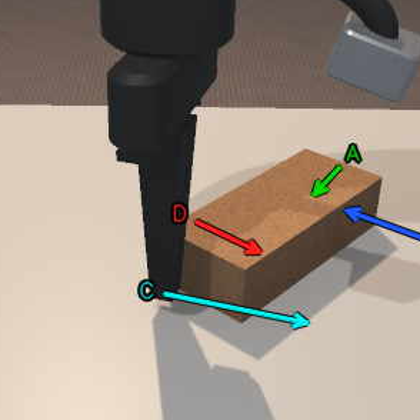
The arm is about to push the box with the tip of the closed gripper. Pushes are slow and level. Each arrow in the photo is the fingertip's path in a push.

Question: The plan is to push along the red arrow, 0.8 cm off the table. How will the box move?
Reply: It slides, and turns counterclockwise by about 25° (seen from above).
